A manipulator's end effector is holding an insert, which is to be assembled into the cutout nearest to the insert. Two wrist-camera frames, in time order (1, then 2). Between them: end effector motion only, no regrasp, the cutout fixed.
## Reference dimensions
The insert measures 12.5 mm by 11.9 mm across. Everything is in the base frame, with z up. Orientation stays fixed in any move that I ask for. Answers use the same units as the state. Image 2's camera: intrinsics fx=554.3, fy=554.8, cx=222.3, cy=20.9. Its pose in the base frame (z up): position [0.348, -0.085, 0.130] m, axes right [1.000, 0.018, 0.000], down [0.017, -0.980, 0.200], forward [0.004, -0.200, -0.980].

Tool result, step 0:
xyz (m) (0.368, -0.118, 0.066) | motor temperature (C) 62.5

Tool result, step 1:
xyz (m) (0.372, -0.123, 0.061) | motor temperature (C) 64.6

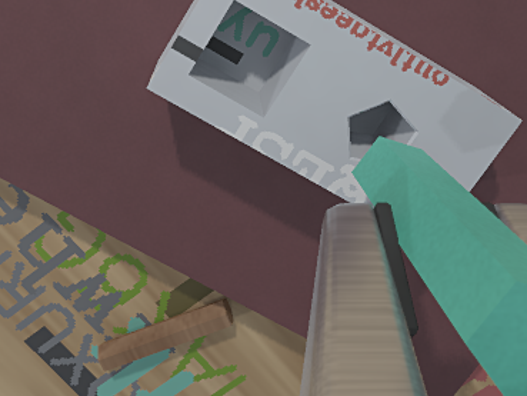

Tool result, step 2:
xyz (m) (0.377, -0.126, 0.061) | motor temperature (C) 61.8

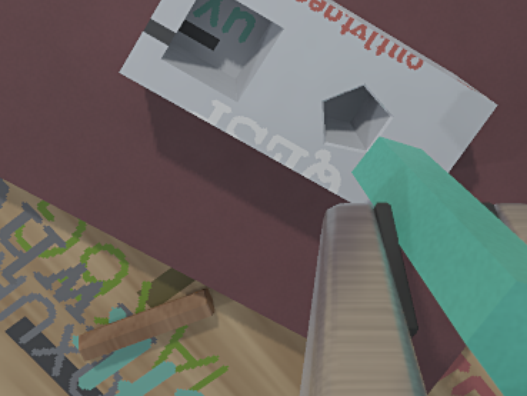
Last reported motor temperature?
61.8 C
